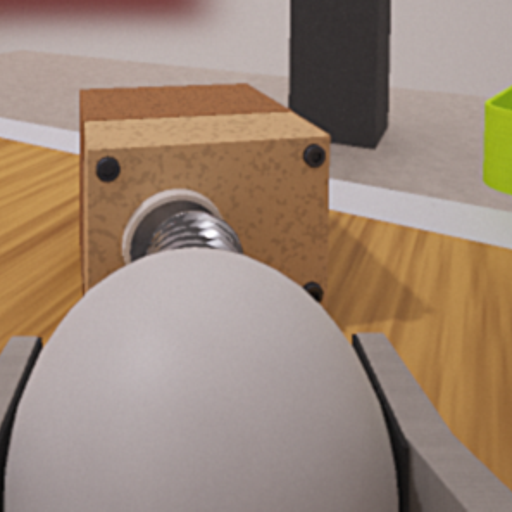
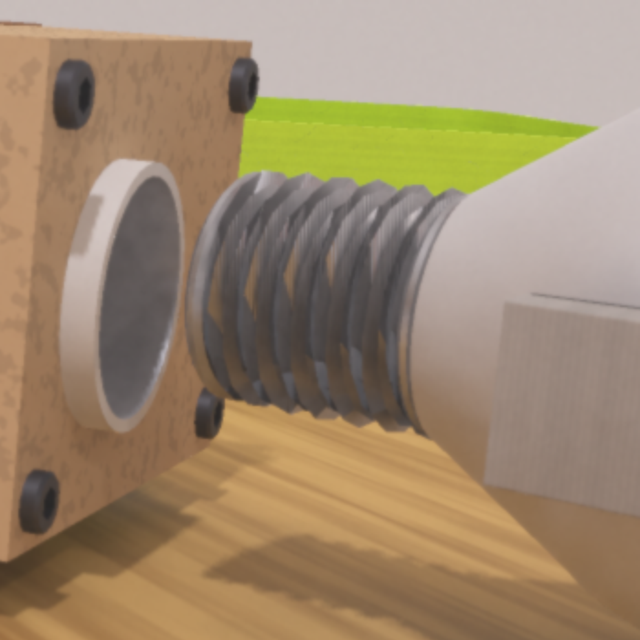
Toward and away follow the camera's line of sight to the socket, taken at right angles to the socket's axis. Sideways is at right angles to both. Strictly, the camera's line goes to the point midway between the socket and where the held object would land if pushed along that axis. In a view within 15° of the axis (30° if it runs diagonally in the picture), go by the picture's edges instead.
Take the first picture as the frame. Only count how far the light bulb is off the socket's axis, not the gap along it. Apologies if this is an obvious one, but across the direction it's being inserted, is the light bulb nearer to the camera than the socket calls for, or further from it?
nearer

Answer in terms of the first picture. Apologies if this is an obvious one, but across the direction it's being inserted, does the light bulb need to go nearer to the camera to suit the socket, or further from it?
further

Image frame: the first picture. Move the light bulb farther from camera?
Yes

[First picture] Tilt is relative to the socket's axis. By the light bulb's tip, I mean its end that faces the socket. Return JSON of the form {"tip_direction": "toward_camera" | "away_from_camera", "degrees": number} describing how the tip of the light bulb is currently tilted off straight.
{"tip_direction": "away_from_camera", "degrees": 6}

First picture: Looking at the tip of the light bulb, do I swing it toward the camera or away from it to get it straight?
Toward

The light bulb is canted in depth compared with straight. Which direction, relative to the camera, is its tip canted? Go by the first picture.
Away from the camera

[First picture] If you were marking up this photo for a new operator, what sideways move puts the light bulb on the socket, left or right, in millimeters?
Left, 3.2 mm

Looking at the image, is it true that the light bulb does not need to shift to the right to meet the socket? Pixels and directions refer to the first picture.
Yes

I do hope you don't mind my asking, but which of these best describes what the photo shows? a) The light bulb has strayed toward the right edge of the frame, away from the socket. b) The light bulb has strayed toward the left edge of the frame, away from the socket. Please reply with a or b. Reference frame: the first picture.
a

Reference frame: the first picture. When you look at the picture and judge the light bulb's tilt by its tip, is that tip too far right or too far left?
The tip is too far right.

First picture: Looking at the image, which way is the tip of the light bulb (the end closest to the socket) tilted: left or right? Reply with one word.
right

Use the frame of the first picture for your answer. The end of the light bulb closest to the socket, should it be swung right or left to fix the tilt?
It should be swung left.
